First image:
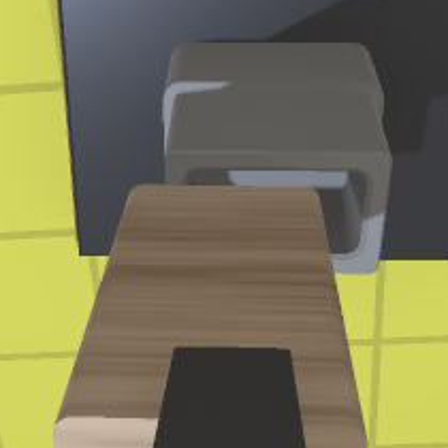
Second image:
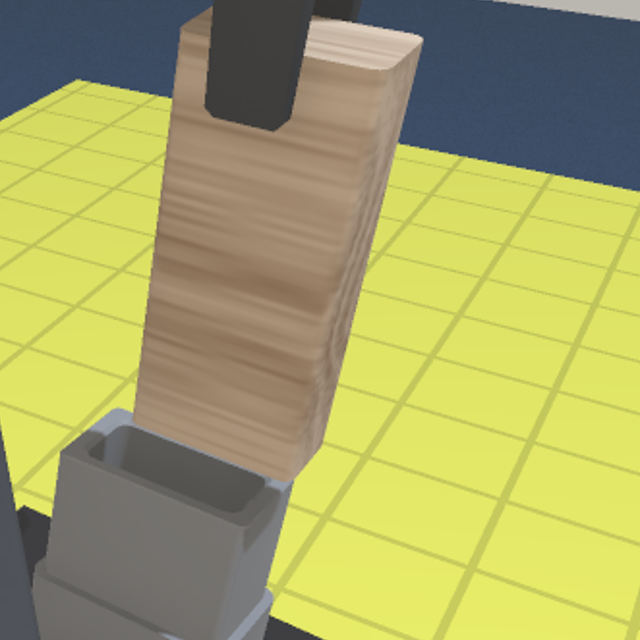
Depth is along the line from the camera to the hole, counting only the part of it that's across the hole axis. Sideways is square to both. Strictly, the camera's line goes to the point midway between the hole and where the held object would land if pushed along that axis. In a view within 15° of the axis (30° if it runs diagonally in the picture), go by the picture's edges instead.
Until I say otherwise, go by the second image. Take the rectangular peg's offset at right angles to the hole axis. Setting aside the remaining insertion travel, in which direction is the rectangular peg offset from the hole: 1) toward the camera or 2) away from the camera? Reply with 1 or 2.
1
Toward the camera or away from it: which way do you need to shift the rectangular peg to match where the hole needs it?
Away
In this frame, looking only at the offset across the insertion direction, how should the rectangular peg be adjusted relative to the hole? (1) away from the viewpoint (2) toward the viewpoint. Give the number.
1
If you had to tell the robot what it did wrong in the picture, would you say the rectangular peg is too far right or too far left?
I'd say it's too far right.
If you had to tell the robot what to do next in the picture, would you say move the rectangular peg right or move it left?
I'd say move it left.
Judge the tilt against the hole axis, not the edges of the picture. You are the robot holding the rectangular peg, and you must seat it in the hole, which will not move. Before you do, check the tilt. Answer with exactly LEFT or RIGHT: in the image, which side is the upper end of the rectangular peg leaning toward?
LEFT
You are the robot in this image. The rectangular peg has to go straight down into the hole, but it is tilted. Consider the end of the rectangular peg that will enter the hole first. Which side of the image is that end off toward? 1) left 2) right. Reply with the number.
2
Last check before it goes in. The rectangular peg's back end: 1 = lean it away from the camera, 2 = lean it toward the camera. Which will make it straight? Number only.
1
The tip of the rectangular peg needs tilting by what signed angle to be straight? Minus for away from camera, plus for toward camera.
+6°
